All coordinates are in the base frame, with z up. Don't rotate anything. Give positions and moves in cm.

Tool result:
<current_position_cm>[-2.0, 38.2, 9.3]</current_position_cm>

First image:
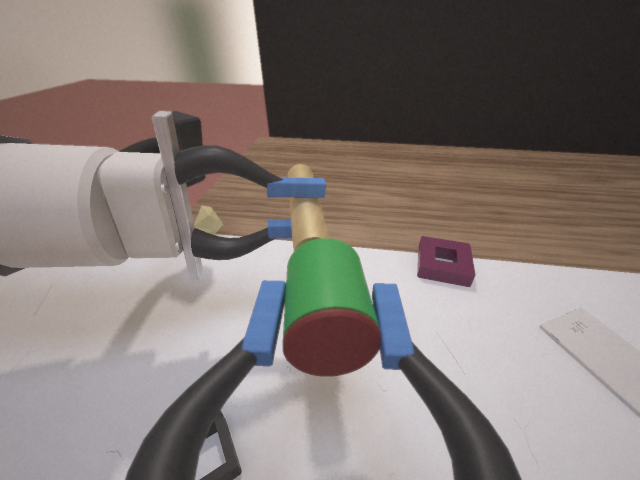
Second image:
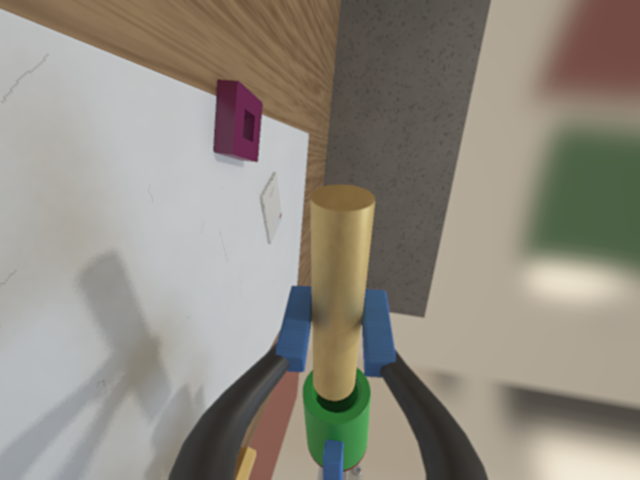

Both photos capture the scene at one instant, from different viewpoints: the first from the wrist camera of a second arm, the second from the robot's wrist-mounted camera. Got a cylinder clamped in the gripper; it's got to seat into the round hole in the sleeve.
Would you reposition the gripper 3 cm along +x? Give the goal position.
[1.0, 38.2, 9.3]
